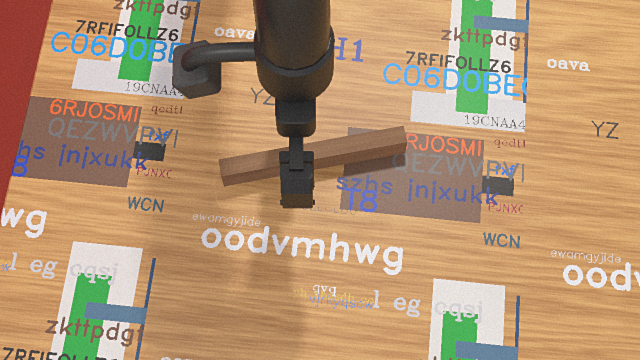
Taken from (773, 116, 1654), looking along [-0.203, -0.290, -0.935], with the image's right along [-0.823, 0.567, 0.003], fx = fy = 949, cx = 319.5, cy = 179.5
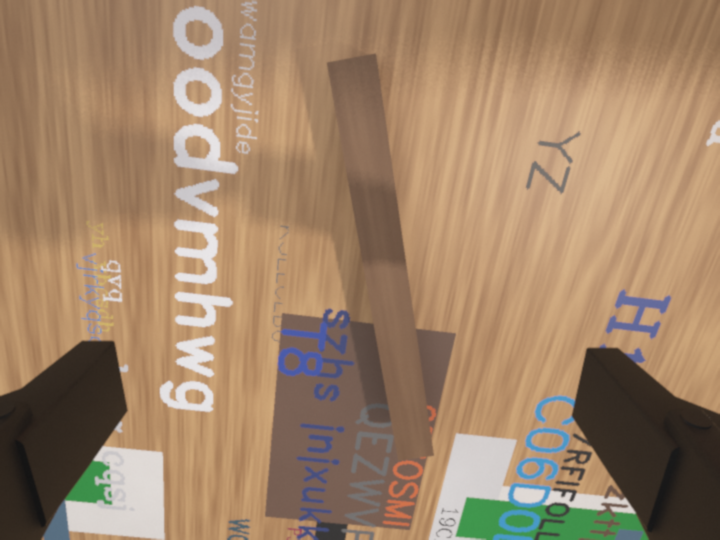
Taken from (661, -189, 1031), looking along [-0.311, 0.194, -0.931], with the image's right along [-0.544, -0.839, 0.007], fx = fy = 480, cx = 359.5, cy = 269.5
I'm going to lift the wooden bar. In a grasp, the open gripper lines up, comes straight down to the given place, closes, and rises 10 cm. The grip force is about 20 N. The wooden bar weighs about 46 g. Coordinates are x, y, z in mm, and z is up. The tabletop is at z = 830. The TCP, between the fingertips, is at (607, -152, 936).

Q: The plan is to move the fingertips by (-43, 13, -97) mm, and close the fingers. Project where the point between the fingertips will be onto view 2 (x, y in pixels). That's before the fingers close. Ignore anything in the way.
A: (380, 336)

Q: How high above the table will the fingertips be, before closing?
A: 8 mm

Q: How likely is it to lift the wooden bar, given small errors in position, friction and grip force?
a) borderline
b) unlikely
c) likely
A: c

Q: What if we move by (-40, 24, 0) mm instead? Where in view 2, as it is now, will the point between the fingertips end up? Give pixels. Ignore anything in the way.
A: (359, 525)

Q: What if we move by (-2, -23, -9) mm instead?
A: (435, 321)

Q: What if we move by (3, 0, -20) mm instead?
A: (345, 329)

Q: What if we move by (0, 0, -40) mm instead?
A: (352, 306)

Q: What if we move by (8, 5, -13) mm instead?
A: (316, 337)

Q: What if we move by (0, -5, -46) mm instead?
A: (365, 290)

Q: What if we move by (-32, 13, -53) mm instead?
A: (372, 374)

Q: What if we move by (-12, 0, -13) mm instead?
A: (377, 386)
